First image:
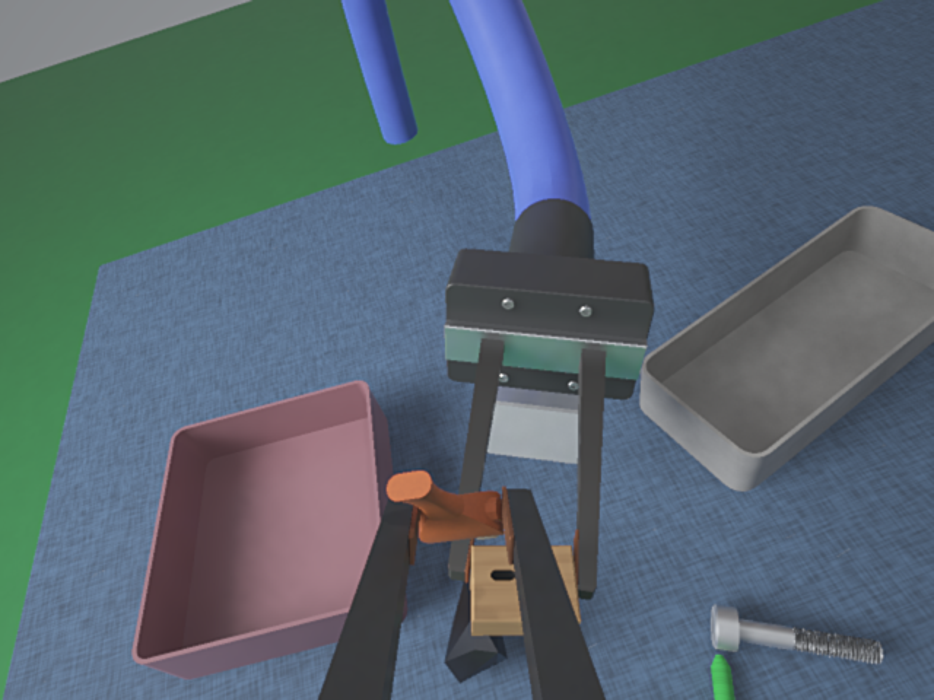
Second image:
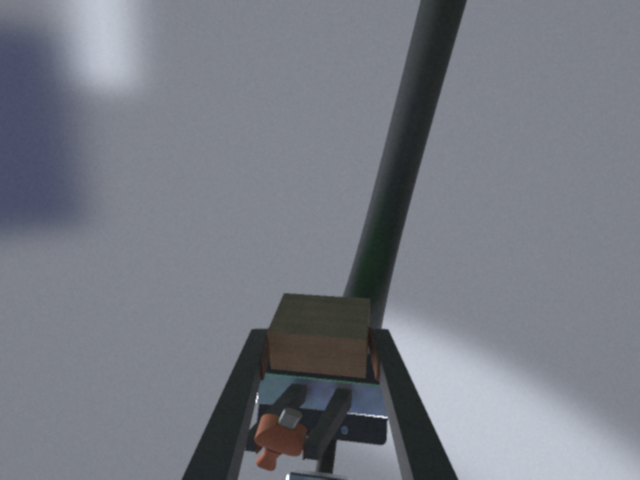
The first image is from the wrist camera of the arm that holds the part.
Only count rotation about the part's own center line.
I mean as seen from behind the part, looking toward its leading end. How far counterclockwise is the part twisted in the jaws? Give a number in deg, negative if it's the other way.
2

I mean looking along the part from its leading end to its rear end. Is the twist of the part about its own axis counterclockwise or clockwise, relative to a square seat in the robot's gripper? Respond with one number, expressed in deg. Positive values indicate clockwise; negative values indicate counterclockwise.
2
